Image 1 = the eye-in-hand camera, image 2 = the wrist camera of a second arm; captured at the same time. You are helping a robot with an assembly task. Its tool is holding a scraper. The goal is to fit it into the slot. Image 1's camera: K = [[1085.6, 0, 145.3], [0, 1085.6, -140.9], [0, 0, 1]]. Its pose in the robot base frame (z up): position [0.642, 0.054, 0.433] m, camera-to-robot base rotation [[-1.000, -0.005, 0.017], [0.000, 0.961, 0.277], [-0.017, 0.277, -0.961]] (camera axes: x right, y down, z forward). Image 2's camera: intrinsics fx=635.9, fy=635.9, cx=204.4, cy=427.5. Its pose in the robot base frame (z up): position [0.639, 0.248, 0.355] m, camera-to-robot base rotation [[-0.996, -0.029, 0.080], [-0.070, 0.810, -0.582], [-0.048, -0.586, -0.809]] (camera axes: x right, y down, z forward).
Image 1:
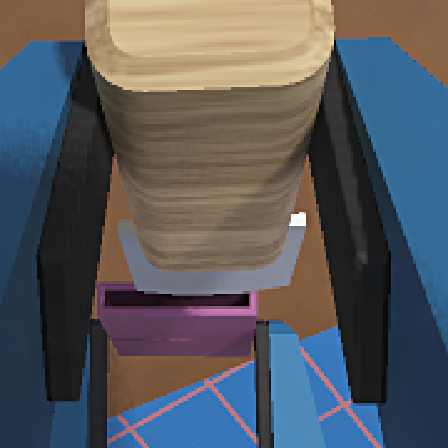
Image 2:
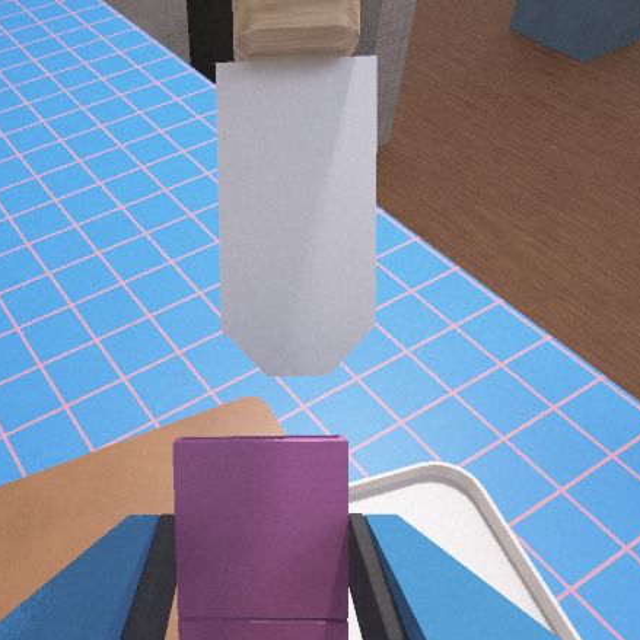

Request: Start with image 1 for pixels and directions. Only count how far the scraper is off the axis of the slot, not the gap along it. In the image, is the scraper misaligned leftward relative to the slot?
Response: No
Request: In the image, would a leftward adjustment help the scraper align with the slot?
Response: Yes
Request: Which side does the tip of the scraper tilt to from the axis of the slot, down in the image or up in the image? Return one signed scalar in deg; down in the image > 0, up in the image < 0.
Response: 0
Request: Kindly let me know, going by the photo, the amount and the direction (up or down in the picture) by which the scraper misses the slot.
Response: Down, 0.7 mm
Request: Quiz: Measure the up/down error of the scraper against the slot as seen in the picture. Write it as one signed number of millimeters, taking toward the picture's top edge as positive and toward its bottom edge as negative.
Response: -0.7 mm
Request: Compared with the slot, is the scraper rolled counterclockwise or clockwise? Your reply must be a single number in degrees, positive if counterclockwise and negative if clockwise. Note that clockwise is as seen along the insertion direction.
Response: 2
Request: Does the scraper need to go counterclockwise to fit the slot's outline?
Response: No
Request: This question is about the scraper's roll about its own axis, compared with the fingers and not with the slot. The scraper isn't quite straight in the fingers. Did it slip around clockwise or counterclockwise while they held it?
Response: It slipped around counterclockwise, 2 degrees.
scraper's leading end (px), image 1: (212, 291)
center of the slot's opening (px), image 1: (176, 298)
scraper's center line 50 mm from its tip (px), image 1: (211, 223)
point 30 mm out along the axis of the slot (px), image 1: (170, 264)
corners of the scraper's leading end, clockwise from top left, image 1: (183, 290), (241, 288), (242, 293), (183, 295)
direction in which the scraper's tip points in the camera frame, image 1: [0.06, 0.52, 0.85]
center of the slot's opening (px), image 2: (259, 437)
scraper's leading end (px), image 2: (297, 376)
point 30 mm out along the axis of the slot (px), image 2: (256, 258)
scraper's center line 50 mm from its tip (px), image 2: (295, 60)
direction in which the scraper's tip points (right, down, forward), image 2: [0.02, 0.99, 0.11]
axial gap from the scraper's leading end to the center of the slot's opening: 0.0104 m
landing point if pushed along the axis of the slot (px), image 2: (298, 437)
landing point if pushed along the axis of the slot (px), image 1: (213, 302)
